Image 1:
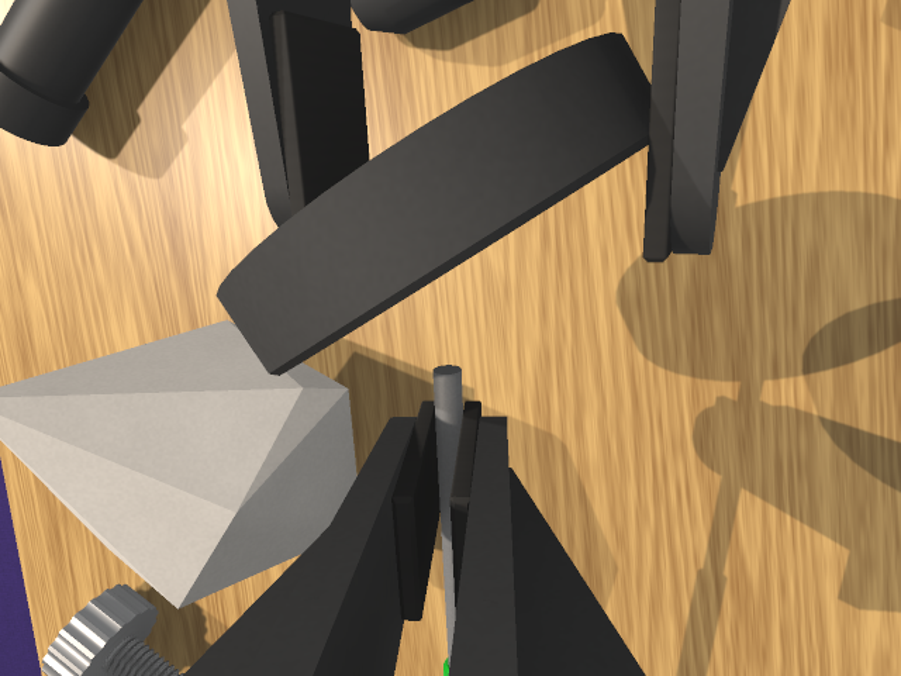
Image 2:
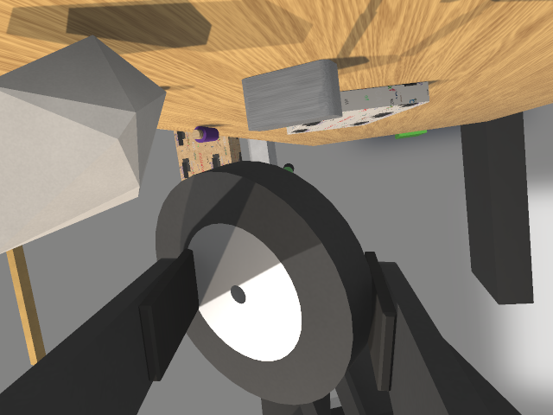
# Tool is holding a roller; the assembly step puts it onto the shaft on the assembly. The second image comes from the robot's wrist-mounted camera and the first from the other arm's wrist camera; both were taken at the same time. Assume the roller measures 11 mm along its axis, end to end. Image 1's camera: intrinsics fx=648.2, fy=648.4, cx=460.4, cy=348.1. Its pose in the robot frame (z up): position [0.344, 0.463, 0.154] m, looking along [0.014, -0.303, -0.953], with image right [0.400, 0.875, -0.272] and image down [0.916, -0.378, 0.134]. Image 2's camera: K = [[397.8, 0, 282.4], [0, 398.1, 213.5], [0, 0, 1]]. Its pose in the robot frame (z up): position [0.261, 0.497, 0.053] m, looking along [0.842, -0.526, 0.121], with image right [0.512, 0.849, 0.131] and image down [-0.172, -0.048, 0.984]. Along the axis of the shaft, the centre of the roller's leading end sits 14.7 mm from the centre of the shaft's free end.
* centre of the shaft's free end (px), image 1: [447, 369]
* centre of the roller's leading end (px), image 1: [467, 257]
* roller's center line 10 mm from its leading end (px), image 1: [423, 185]
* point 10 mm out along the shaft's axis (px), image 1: [443, 294]
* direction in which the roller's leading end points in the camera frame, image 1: [0.53, 0.84, 0.12]
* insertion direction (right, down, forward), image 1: [0.04, 0.95, 0.31]
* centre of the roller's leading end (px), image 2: [268, 273]
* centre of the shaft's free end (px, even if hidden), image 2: [262, 249]
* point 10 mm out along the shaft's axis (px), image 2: [257, 265]
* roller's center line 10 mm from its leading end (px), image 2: [240, 293]
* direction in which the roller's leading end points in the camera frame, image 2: [0.58, -0.32, 0.75]
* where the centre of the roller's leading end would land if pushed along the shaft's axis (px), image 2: [274, 248]
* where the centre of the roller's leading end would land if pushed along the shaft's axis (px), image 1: [471, 371]

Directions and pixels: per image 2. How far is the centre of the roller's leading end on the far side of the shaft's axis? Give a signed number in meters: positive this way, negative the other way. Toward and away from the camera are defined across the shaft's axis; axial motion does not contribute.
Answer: -0.0012

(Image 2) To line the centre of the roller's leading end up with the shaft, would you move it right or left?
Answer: left

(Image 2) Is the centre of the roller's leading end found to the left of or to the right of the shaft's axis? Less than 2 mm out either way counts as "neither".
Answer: right

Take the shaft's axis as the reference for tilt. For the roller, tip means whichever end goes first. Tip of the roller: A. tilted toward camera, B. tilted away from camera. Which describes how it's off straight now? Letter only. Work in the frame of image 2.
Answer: A

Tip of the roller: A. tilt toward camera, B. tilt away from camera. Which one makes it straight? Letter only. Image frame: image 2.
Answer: B

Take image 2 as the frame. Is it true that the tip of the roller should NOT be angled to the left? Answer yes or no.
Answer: no

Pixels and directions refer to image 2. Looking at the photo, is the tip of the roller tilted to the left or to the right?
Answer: To the right.
